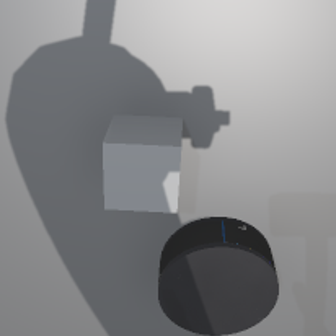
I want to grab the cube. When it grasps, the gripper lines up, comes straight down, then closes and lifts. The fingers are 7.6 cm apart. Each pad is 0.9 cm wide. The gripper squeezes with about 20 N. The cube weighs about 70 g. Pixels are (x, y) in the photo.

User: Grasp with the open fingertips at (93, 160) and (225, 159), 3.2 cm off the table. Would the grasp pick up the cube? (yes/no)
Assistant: yes
